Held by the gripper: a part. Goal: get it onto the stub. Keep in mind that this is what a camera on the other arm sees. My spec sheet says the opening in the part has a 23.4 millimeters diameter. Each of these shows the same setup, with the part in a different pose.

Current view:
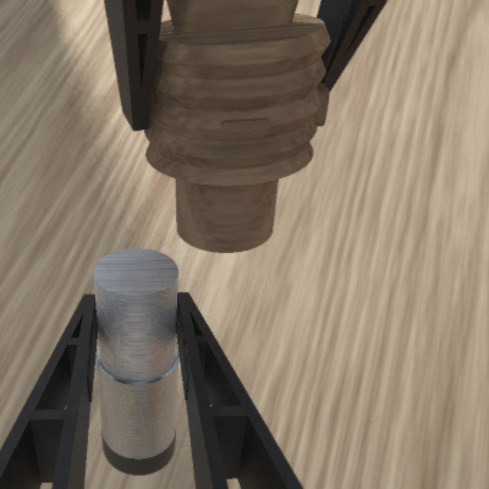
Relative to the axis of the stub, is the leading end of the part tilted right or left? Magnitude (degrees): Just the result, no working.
3.0° right

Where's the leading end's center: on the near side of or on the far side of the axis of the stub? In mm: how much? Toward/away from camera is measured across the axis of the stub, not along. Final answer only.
23.2 mm to the far side

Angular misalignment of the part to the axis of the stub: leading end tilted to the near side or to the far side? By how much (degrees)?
1.3° to the far side
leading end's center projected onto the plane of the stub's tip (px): (223, 230)
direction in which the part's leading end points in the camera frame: [0.06, 0.79, 0.61]

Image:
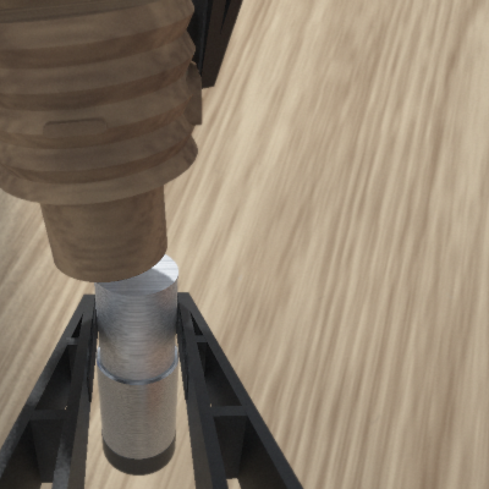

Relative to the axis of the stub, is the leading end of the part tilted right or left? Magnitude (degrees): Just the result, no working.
4.9° right

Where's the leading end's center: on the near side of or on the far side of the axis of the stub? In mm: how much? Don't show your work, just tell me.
4.1 mm to the near side

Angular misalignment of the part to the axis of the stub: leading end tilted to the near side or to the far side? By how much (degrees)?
1.5° to the far side
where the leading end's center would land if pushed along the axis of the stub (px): (112, 280)
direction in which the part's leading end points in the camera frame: [0.09, 0.78, 0.61]

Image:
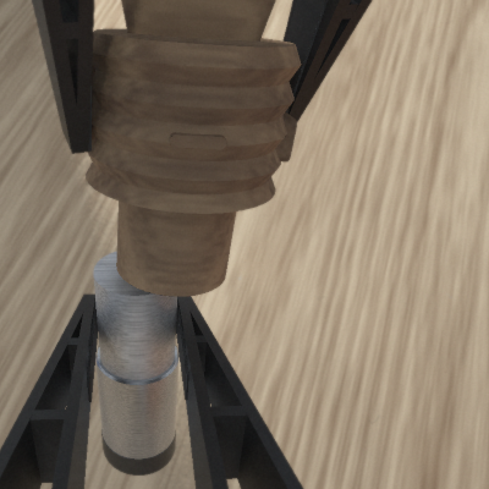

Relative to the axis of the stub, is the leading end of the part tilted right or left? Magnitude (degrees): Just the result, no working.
3.7° left

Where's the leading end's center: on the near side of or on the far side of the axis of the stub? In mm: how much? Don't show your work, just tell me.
2.0 mm to the near side

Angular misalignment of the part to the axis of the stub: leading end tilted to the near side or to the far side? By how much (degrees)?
5.8° to the near side
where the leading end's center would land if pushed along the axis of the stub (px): (170, 274)
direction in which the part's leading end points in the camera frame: [-0.06, 0.86, 0.51]

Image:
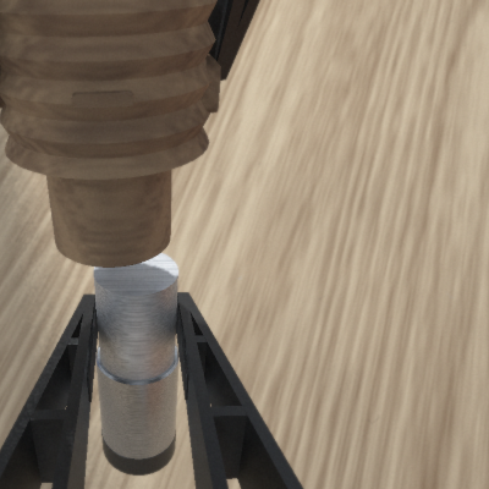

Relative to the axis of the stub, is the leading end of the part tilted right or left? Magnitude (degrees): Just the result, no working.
0.5° right

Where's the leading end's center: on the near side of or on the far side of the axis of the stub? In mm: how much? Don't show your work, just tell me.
2.8 mm to the near side

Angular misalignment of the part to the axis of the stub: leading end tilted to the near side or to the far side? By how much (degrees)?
1.3° to the near side
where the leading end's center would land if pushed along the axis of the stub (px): (115, 276)
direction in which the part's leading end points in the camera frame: [0.02, 0.82, 0.57]

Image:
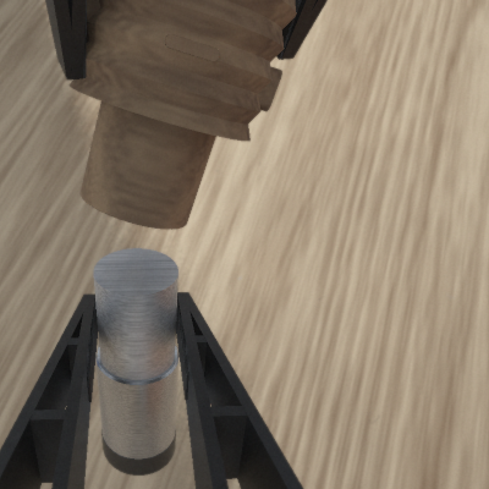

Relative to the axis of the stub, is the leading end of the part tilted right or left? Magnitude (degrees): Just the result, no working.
16.5° left

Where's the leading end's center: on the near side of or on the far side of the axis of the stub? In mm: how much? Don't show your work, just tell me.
5.7 mm to the far side

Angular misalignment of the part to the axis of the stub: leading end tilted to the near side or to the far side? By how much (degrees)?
10.9° to the near side
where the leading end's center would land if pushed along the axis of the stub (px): (135, 258)
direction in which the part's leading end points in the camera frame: [-0.27, 0.87, 0.41]

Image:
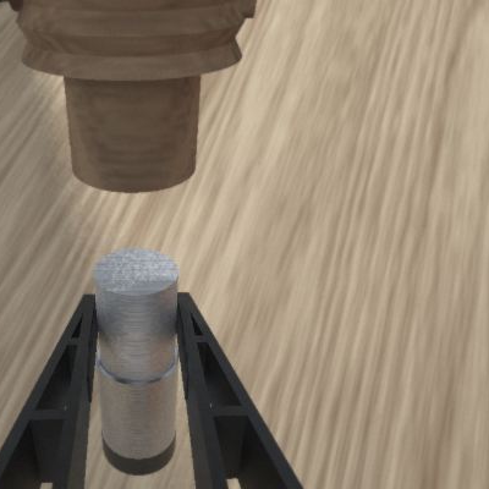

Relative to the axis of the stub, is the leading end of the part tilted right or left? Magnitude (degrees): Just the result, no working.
0.0°

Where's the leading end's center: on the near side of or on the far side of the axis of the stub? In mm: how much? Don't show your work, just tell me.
0.0 mm

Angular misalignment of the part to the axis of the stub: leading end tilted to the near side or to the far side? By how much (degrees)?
0.0°
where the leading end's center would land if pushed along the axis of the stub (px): (135, 270)
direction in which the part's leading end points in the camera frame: [0.01, 0.81, 0.59]

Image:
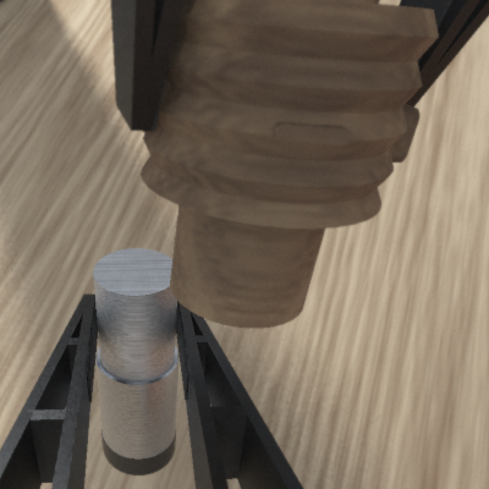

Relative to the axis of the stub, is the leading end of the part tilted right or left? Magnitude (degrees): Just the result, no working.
4.0° left

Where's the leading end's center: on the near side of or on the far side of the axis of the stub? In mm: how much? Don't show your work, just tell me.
21.8 mm to the near side

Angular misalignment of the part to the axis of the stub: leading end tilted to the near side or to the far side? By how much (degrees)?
6.0° to the near side
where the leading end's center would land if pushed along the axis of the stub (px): (230, 328)
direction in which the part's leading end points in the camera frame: [-0.07, 0.86, 0.51]

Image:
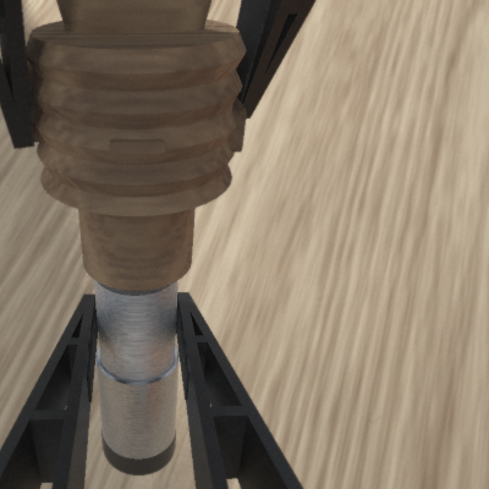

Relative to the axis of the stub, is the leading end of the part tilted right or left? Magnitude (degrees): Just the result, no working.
0.2° left

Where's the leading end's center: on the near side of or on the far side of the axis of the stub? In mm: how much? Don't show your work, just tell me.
0.1 mm to the far side

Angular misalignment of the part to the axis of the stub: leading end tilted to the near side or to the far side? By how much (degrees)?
0.1° to the near side
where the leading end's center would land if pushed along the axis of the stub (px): (137, 270)
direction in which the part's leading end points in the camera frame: [0.01, 0.81, 0.59]
